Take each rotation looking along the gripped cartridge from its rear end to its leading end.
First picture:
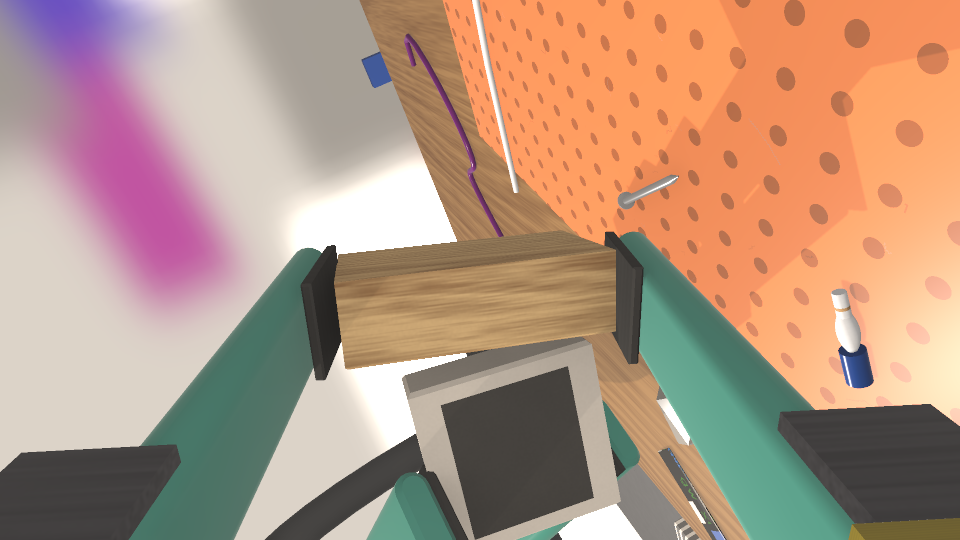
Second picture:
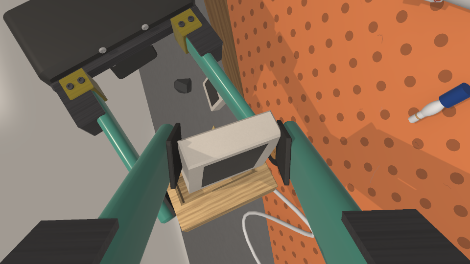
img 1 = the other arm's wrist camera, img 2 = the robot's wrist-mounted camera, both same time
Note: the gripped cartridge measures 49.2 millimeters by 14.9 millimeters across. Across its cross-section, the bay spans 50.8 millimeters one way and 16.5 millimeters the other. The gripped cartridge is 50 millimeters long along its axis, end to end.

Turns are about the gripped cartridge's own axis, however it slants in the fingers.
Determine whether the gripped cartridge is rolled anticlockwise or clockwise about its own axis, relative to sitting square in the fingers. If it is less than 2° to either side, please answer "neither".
Anticlockwise
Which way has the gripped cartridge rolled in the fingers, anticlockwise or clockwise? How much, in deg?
22° anticlockwise
